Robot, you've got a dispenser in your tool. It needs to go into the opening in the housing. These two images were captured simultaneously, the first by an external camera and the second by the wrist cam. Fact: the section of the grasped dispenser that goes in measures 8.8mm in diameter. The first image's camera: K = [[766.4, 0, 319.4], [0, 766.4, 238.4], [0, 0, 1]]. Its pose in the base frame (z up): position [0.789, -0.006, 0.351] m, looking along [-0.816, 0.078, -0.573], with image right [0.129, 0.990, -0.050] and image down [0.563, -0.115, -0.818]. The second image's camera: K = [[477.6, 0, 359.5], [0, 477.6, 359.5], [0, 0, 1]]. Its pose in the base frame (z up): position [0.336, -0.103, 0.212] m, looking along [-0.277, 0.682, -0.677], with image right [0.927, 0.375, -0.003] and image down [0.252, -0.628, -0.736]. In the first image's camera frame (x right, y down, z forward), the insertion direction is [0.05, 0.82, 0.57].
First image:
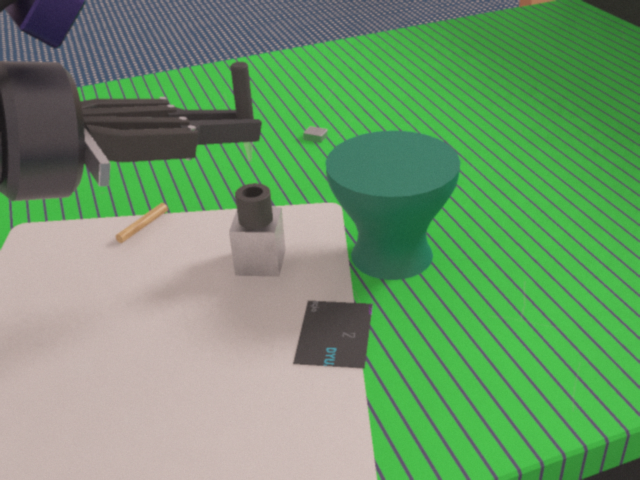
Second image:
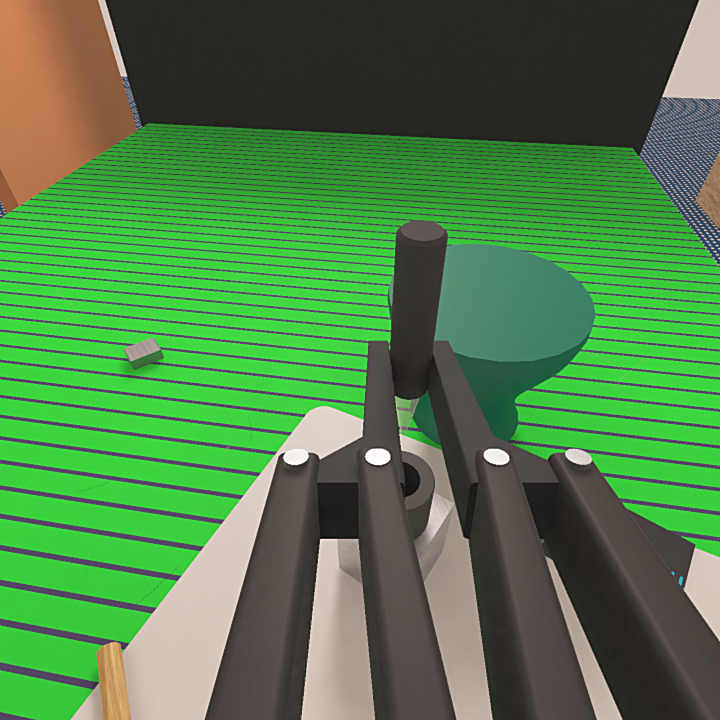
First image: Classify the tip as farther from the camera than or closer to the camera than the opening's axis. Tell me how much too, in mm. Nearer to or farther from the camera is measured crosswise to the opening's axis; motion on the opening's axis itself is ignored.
Farther, 0.2 mm
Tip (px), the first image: (250, 161)
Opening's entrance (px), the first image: (252, 192)
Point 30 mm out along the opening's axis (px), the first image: (248, 155)
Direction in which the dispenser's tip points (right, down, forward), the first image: [0.05, 0.82, 0.57]
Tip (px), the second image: (403, 432)
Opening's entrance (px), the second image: (399, 478)
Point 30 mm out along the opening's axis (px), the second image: (404, 425)
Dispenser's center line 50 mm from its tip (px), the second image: (415, 308)
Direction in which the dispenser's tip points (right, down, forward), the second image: [0.00, 0.74, 0.68]
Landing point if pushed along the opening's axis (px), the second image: (399, 476)
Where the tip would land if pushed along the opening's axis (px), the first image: (253, 191)
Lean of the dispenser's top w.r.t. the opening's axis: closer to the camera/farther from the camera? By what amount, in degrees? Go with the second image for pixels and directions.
0°
